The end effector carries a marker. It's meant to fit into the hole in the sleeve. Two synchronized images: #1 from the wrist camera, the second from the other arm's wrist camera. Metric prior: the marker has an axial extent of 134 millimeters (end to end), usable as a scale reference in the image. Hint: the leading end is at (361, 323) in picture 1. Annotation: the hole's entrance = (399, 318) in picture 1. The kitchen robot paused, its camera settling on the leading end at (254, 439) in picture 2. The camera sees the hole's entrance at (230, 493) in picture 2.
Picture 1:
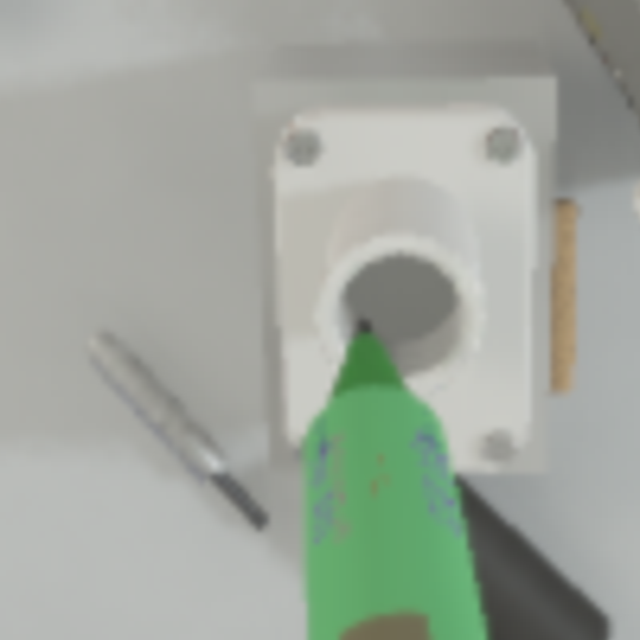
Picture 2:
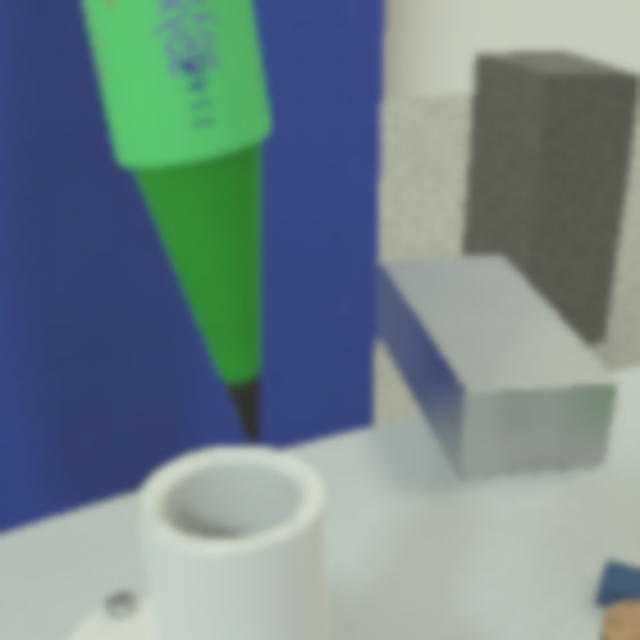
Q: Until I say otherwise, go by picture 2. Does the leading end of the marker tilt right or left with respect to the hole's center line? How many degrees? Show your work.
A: Leading end at (254, 439)
50 mm back along its center line: (180, 71)
If it were straight, that would be at (239, 63)
The difference has a component of 59.3 px left
At about 9.12 px/mm, that's 59.3 / 9.12 = 6.5 mm
Its tail end leans asin(6.5 / 50) = 7° that way, so its leading end points right
So: 7° right
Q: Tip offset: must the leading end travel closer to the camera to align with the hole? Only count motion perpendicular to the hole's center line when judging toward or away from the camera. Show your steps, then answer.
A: Picture 2: leading end at (254, 439), hole at (230, 493)
Picture 1: leading end at (361, 323), hole at (399, 318)
Let g be the gap along the axis, d the offset away from picture 2's camera, and s the offset to the right in picture 2
s ≈ 3.6 mm
In picture 2 it looks 7.0 mm out along the axis: 0.84 g + 0.55 d - 0.01 s = 7.0
In picture 1 it looks -5.4 mm across the axis (right is positive): -0.81 d - 0.58 s = -5.4
Solving: g = 5.7 mm, d = 4.1 mm
So: Yes
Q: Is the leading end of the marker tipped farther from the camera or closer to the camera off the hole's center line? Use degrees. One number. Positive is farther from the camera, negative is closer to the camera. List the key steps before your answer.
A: If it were straight, the marker would be seen about 60° from end-on
It's seen about 60° from end-on
Its tail end leans 60 - 60 = 0°
So: 0
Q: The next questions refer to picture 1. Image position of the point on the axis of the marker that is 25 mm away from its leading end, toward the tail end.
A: (369, 395)
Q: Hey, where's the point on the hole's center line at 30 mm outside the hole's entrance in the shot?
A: (396, 381)
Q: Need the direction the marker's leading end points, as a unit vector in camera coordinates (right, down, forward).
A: [-0.06, -0.48, 0.87]
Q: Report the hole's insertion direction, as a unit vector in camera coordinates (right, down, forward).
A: [0.02, -0.39, 0.92]
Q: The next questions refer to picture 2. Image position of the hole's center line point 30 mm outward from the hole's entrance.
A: (216, 283)
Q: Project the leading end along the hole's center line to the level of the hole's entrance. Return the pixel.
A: (256, 475)
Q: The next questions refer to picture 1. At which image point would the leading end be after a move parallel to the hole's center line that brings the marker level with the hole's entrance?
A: (363, 313)
